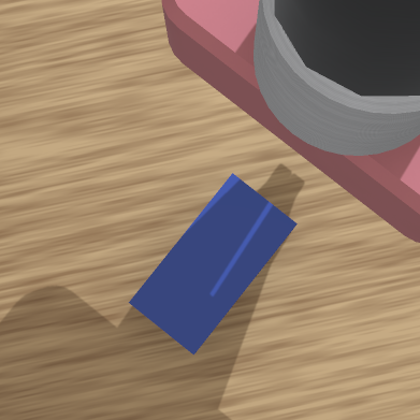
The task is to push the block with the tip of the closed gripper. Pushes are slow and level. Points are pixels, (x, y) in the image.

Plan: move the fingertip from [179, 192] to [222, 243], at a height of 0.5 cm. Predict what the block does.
It slides, and turns clockwise by about 25° (seen from above).
